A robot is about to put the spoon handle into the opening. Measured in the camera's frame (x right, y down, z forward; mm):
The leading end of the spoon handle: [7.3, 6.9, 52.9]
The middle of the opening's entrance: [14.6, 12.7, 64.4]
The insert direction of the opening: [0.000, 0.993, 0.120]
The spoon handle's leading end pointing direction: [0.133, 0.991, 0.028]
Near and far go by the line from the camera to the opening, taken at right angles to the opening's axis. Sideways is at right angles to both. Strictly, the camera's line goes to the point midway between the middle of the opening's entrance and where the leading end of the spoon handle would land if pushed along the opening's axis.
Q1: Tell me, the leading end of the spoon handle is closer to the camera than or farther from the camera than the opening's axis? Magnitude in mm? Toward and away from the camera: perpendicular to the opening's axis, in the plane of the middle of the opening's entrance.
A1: 11.9 mm closer
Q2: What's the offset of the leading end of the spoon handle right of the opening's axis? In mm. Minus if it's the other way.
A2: -5.1
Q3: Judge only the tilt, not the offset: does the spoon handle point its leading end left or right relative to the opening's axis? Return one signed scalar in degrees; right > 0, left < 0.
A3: +8.5
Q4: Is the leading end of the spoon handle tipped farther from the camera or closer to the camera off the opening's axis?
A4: Closer
